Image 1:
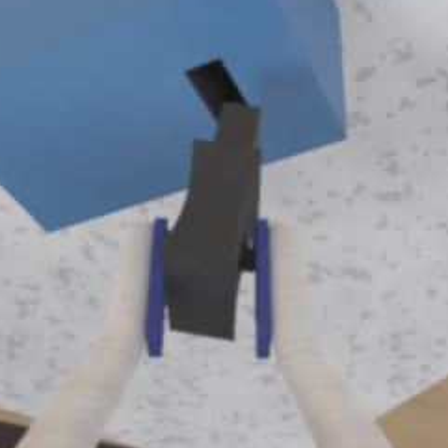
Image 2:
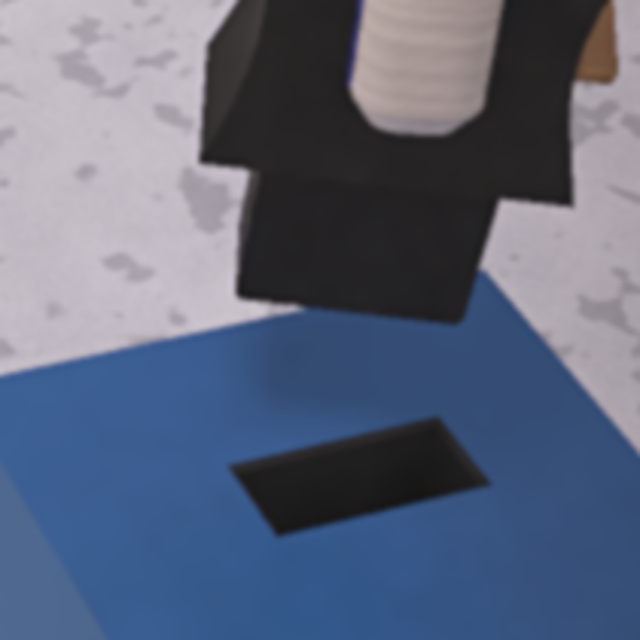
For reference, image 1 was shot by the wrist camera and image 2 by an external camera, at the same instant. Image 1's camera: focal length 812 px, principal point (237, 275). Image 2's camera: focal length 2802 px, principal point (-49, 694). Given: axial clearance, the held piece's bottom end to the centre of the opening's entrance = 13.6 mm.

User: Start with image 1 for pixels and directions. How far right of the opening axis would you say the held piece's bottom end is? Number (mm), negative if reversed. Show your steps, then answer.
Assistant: Leading end at (243, 134), opening at (221, 96)
Gap along the axis ≈ 13.6 mm
Pushed straight in, it lands at (245, 86)
Its miss has a component of 23.0 px right
Scale that way ≈ 5.11 px/mm
Offset = 23.0 / 5.11 = 4.5 mm
Answer: 4.5
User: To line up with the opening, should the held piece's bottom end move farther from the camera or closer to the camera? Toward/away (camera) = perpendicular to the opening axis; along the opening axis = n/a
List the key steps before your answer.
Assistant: Image 1: leading end at (243, 134), opening at (221, 96)
Image 2: leading end at (347, 279), opening at (359, 475)
Let g be the gap along the axis, d the offset away from image 1's camera, and s the offset to the right in image 1
s ≈ 4.5 mm
In image 1 it looks 6.5 mm out along the axis: 0.65 g + 0.76 d - 0.02 s = 6.5
In image 2 it looks -3.3 mm across the axis (right is positive): 1.0 d - 0.09 s = -3.3
Solving: g = 13.5 mm, d = -2.9 mm
Answer: Farther
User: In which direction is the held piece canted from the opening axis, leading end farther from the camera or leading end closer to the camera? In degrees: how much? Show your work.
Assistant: If it were straight, the held piece would be seen about 43° from end-on
It's seen about 46° from end-on
Its rear end leans 46 - 43 = 3° farther from the camera, so its leading end points closer to the camera
Answer: Closer, 3 degrees
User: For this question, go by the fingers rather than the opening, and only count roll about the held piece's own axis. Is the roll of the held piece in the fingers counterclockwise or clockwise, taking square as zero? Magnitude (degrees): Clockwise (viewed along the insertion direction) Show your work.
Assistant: Across its leading end, its midline runs from (226, 132) to (260, 137)
Square in the fingers, that would run from (226, 132) to (260, 137)
So it's rolled about 0°
Answer: 0 degrees
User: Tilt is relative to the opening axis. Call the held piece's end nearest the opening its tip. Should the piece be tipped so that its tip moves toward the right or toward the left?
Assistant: Its tip should move toward the left.
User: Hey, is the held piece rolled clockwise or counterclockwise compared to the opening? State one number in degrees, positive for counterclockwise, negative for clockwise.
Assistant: -27
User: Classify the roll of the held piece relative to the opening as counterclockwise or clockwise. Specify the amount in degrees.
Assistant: Clockwise, 27 degrees
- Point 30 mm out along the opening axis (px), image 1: (213, 210)
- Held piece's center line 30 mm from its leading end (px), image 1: (208, 263)
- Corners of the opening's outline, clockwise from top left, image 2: (235, 468), (435, 421), (483, 482), (279, 531)
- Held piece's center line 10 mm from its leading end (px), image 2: (374, 173)
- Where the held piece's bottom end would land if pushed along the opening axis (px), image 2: (321, 430)
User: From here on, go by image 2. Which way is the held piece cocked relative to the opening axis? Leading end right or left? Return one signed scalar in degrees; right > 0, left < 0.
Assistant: -3
